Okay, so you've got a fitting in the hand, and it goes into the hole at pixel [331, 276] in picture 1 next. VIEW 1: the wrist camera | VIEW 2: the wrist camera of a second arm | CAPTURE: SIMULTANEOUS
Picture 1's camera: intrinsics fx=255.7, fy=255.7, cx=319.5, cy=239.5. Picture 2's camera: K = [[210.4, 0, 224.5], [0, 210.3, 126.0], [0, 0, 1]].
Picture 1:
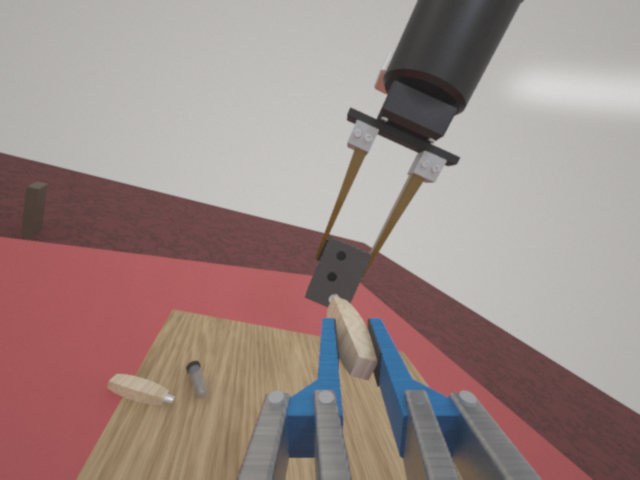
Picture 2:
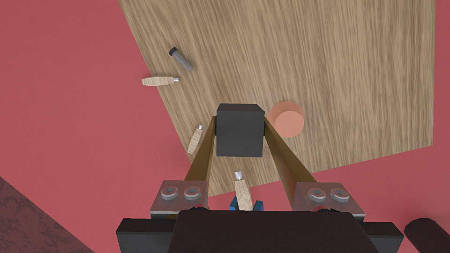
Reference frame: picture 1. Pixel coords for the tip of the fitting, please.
x=334, y=298
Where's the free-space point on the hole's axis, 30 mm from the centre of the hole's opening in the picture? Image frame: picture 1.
x=333, y=285
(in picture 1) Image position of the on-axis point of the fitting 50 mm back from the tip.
x=356, y=350
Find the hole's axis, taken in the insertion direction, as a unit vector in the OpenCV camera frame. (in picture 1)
[0.02, -0.04, 1.00]
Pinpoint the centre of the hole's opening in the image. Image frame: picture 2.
x=233, y=145
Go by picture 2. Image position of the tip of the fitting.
x=237, y=170
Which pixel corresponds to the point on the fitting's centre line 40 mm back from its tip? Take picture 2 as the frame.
x=246, y=205
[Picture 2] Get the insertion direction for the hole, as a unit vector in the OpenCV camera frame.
[0.02, -0.98, -0.21]
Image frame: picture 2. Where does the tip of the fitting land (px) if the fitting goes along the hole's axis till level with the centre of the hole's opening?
x=238, y=143
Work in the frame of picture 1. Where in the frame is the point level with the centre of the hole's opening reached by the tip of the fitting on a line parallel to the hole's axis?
x=333, y=289
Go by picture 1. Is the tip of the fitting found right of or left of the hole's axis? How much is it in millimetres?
right, 0.9 mm
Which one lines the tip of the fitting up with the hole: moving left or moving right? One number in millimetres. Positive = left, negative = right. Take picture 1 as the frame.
0.9
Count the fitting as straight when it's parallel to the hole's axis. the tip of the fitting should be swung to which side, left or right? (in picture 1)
right
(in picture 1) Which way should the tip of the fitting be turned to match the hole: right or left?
Right
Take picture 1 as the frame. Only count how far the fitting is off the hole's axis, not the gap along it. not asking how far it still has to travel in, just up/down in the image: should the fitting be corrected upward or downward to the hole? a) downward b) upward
b
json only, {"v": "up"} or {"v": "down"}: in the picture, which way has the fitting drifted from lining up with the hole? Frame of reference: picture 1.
{"v": "down"}
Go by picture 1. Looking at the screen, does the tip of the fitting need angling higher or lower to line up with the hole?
Lower
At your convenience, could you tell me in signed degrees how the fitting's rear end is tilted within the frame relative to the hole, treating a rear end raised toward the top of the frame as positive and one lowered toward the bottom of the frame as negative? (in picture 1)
-12°
